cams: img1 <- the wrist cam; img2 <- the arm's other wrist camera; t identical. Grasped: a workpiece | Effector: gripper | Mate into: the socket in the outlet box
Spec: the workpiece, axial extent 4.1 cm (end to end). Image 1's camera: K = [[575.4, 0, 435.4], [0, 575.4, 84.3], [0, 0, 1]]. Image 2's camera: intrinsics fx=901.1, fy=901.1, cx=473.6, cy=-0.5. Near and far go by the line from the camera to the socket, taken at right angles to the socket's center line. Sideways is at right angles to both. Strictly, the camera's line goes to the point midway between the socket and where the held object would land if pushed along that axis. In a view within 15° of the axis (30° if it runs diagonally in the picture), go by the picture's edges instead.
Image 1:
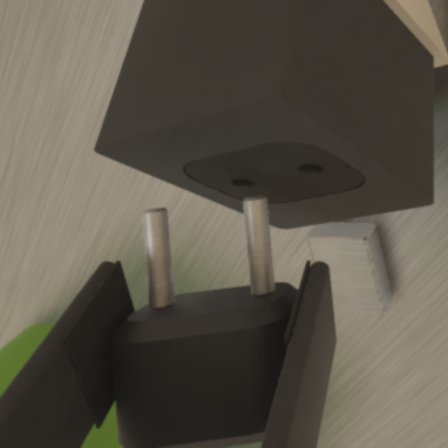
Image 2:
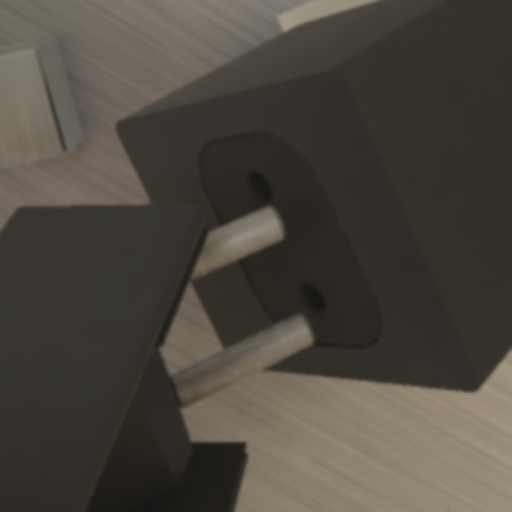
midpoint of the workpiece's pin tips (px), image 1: (204, 202)
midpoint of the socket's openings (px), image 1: (276, 176)
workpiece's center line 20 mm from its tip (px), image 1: (213, 309)
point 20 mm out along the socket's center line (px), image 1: (262, 268)
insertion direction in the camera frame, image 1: [0.00, -0.86, 0.52]
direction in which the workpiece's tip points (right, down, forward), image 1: [-0.12, -0.99, 0.08]
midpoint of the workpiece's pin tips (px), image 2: (295, 275)
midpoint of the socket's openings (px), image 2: (285, 243)
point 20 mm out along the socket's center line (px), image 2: (178, 327)
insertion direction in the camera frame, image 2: [0.56, -0.36, 0.75]
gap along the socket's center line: 1.09 cm
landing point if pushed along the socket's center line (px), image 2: (351, 229)
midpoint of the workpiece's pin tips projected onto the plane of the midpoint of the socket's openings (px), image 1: (216, 150)
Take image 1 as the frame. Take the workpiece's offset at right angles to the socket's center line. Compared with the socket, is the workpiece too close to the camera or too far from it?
Too close
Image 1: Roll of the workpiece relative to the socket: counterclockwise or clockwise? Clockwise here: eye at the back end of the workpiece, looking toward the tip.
clockwise
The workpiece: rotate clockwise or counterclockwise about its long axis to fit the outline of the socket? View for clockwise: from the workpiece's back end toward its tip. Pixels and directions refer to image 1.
counterclockwise
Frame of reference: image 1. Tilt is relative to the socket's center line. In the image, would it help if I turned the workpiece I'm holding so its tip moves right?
Yes
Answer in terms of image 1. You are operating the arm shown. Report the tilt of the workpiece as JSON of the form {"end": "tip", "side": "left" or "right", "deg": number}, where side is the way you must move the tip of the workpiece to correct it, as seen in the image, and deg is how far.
{"end": "tip", "side": "right", "deg": 15}
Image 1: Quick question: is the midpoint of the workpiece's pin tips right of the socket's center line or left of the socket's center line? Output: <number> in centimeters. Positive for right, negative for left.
-1.29
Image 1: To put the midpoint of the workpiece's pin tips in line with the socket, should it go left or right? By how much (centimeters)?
1.29 cm right
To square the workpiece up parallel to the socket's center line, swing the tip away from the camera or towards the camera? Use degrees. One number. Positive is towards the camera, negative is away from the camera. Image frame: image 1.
-23
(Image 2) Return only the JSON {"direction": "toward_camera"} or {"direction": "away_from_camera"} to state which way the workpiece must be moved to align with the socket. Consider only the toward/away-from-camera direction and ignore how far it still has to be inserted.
{"direction": "away_from_camera"}
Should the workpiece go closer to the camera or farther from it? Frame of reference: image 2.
Farther
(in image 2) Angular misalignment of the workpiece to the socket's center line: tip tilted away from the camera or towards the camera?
towards
